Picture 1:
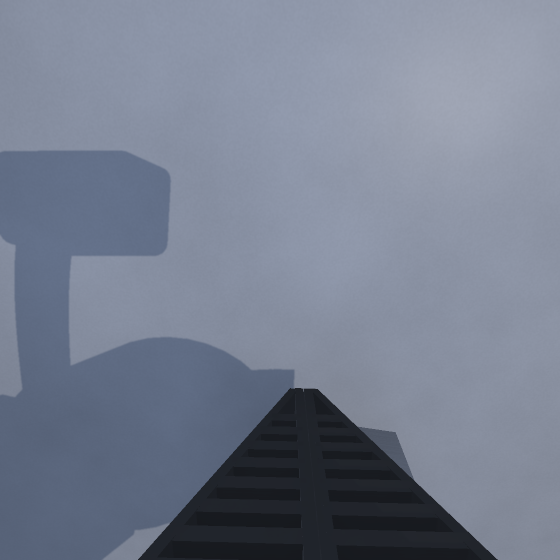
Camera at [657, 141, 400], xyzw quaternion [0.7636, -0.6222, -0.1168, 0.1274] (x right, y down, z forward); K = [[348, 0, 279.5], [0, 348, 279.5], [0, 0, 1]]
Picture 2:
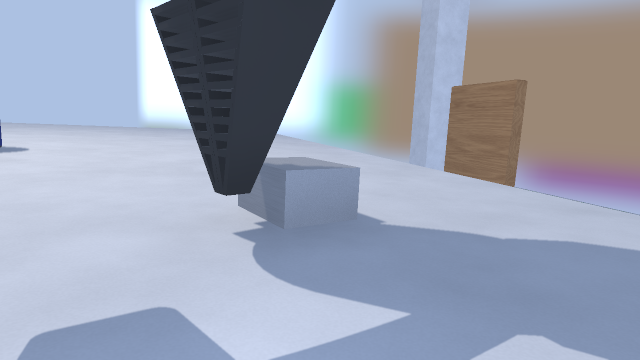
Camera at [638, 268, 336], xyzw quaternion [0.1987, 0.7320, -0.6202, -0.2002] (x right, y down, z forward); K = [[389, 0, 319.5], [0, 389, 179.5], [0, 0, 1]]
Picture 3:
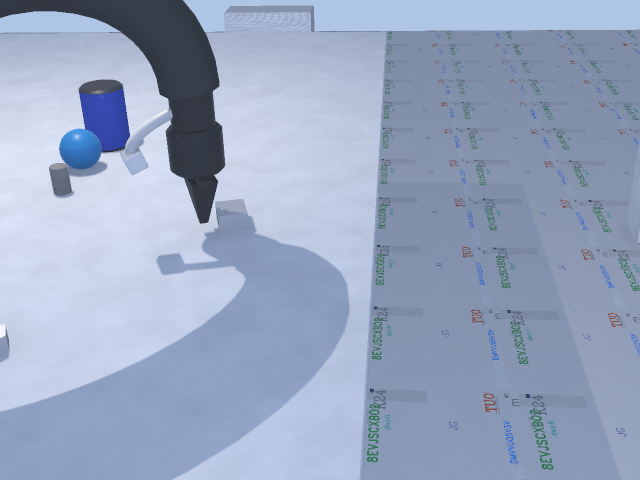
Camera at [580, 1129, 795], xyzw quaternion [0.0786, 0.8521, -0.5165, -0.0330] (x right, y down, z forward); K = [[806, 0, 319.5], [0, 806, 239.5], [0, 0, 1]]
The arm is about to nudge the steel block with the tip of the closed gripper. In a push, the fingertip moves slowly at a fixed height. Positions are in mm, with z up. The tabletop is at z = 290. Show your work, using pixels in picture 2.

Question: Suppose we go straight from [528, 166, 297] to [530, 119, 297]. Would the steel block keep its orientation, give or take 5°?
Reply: Center of mass: [295, 187]
Path: [411, 229] to [337, 204]
Looking along the push, its line passes 12 mm right of the center of mass.
Pushing on the right turns it counterclockwise.
Answer: No.
